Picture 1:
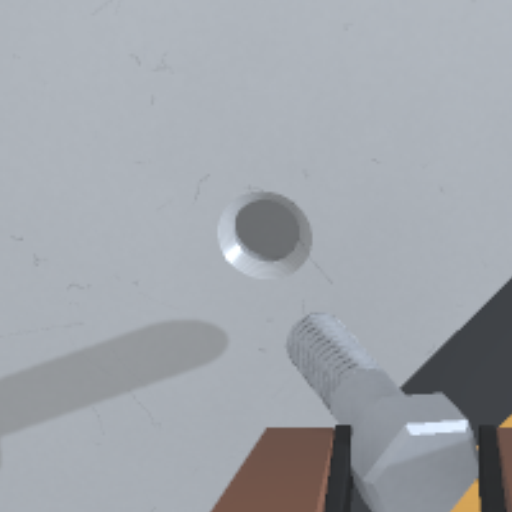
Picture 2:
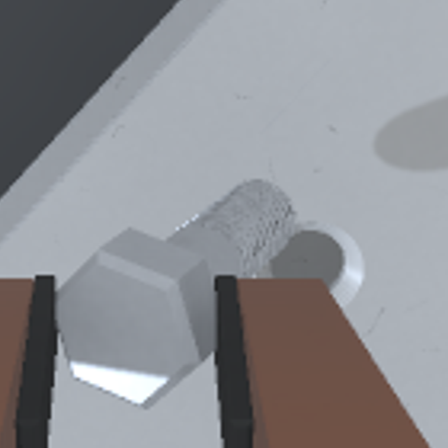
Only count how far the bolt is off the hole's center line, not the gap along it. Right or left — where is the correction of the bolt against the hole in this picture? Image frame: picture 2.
Right
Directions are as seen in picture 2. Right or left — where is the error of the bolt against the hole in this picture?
Left
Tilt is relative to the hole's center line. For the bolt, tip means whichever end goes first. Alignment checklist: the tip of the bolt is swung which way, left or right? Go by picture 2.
right
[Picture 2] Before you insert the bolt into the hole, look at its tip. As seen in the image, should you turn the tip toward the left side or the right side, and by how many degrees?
The left side, 25 degrees
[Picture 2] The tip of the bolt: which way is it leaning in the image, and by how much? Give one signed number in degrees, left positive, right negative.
-25°
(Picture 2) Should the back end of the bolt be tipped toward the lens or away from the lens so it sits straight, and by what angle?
Away from the lens, 9°
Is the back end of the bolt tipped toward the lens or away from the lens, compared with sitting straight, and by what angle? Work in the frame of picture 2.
Toward the lens, 9°
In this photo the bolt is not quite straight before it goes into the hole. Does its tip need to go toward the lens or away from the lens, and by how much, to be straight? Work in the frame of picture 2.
Toward the lens, 9°
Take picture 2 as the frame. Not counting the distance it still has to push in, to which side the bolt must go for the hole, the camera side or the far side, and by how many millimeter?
To the far side, 8 mm.
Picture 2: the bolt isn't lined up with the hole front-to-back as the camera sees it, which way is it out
forward, toward the camera
